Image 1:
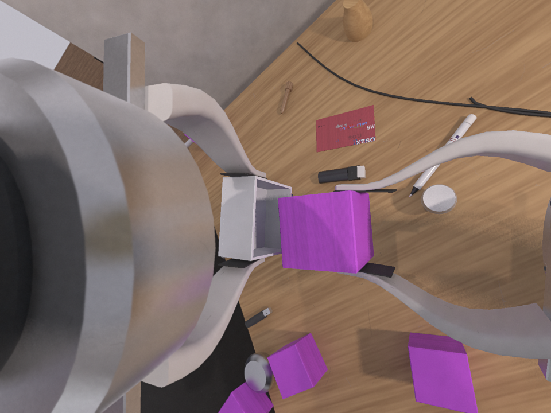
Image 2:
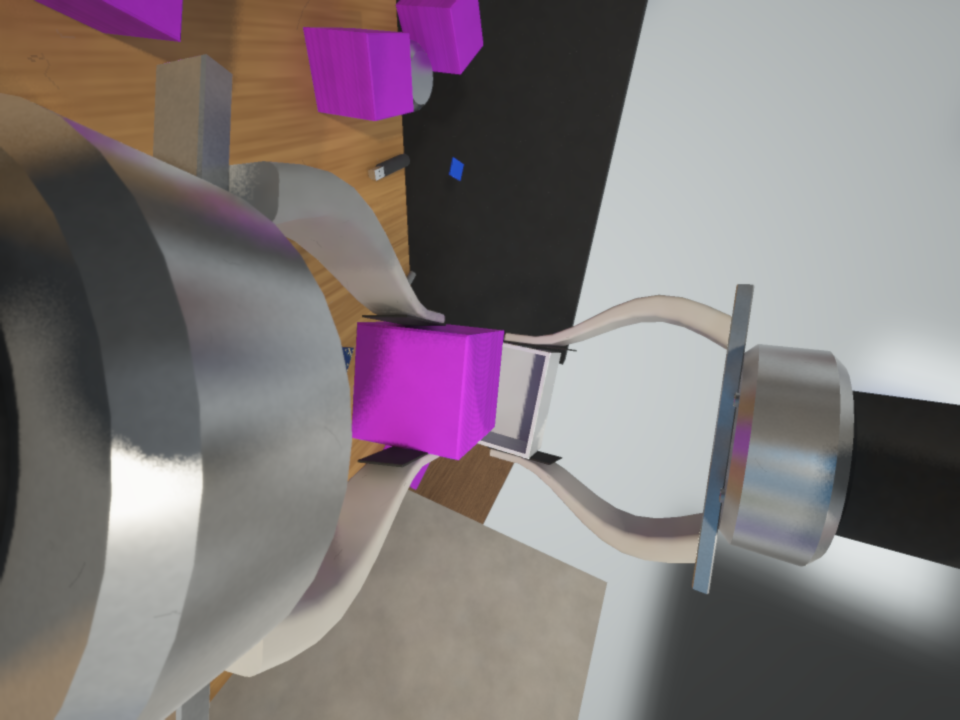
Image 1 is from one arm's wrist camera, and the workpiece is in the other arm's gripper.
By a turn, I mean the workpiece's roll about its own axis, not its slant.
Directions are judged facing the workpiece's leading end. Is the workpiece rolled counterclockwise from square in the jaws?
Yes
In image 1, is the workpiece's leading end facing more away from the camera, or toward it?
Away
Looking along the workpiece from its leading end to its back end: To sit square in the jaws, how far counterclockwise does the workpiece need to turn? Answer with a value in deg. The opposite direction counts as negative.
-6
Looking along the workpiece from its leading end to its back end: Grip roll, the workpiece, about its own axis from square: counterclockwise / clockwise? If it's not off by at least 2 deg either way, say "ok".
Counterclockwise
